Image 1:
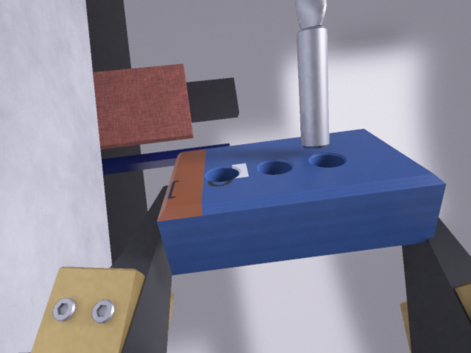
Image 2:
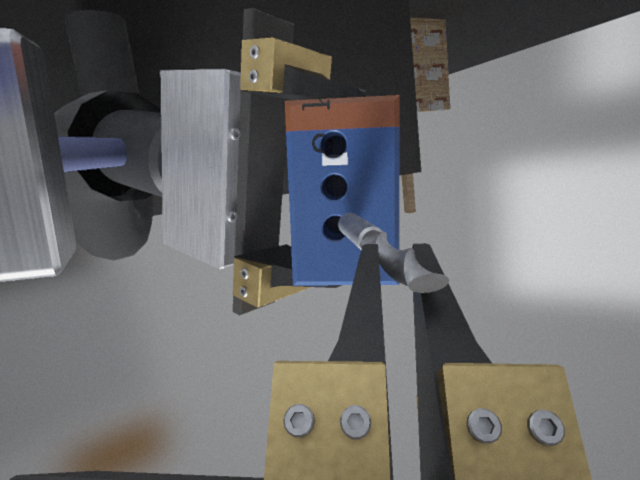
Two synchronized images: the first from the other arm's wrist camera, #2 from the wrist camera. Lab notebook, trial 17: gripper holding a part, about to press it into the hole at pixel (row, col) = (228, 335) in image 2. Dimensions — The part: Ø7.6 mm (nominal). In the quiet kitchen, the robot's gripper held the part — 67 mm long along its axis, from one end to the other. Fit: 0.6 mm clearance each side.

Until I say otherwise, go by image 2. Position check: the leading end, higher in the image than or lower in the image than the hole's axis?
Higher

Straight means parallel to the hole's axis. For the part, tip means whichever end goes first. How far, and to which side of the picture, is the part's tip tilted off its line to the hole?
13.2° to the left

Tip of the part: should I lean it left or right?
Right.

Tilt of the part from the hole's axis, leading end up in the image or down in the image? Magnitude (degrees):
1.4° up
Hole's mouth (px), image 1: (327, 159)
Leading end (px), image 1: (315, 146)
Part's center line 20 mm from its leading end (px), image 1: (312, 70)
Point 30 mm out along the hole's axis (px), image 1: (330, 35)
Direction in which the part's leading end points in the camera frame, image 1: [0.09, 0.97, 0.23]
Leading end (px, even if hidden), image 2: (349, 223)
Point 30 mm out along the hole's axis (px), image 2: (329, 244)
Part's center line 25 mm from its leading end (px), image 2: (367, 237)
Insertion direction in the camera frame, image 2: [0.09, -0.17, 0.98]
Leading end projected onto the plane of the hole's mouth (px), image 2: (349, 222)
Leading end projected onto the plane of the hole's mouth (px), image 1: (315, 153)

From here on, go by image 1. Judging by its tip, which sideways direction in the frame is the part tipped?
Right

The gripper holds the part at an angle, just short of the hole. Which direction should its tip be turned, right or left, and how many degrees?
Left, 2.3 degrees

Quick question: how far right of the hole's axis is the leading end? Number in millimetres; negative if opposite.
-3

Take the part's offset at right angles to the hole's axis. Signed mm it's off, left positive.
3 mm
